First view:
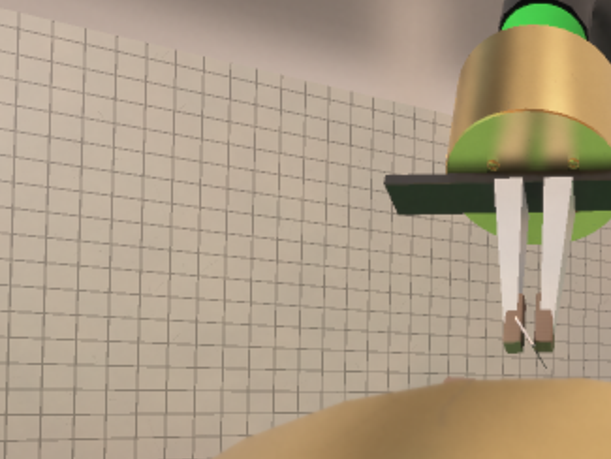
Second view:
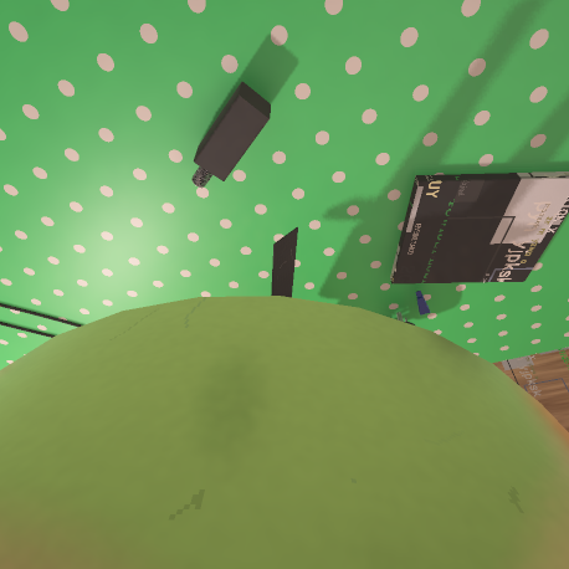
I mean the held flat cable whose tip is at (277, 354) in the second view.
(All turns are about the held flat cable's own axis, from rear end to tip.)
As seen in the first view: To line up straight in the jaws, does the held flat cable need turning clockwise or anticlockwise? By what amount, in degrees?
clockwise, 31.9°
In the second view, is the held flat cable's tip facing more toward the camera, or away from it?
away
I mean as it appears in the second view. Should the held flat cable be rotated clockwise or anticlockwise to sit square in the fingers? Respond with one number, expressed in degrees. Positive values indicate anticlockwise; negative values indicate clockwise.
31.9
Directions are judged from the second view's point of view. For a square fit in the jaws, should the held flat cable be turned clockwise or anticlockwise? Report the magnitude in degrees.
anticlockwise, 31.9°
